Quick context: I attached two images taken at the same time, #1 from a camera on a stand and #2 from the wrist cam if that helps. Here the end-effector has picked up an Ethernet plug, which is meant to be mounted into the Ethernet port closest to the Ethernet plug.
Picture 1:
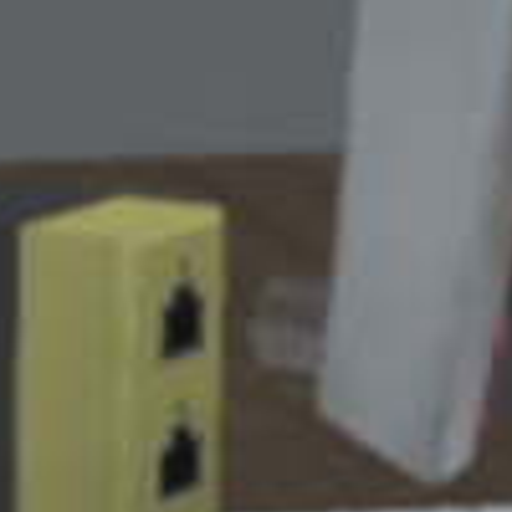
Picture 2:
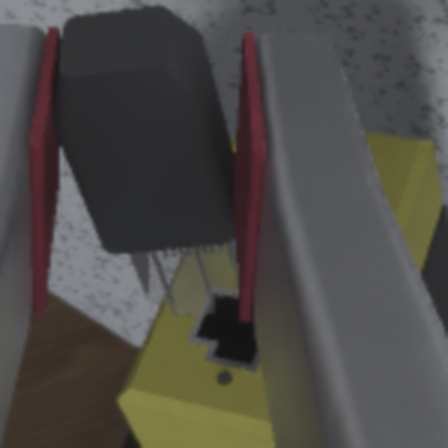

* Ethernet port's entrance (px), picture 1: (182, 327)
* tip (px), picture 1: (270, 323)
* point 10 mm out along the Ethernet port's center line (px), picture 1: (249, 335)
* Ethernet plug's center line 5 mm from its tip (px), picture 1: (304, 327)
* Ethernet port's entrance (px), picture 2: (247, 323)
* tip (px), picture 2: (194, 278)
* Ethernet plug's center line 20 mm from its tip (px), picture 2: (163, 184)
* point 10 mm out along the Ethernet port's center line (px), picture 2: (232, 282)
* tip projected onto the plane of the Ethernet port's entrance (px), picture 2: (211, 323)
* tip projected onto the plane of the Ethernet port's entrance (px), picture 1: (198, 314)

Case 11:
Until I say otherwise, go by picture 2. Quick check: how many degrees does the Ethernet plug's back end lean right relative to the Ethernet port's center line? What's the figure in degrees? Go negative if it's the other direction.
1.3

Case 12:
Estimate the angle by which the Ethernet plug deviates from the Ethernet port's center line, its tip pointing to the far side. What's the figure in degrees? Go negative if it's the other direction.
0.8

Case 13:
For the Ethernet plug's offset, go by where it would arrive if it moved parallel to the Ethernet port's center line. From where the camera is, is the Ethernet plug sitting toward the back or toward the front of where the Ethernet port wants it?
back

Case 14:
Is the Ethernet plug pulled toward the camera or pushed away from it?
pushed

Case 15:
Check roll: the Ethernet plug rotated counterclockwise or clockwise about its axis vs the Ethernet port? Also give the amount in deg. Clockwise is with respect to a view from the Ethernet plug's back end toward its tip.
20.4° counterclockwise

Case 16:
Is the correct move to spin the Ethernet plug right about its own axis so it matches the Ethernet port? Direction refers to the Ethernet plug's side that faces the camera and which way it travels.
no

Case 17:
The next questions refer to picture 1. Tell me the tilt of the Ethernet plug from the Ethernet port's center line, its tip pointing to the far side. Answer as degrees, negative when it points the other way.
1.5
